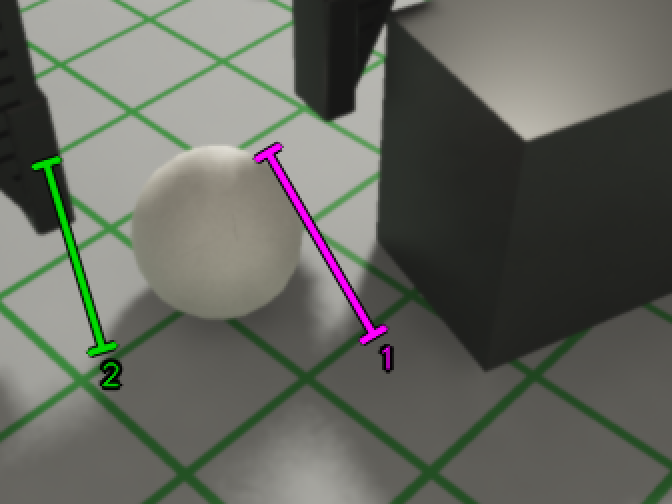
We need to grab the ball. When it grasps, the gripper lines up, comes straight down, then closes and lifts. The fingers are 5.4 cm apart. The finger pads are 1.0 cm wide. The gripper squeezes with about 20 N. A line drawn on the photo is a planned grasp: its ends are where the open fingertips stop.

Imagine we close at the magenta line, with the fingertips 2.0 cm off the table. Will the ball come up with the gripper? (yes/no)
no
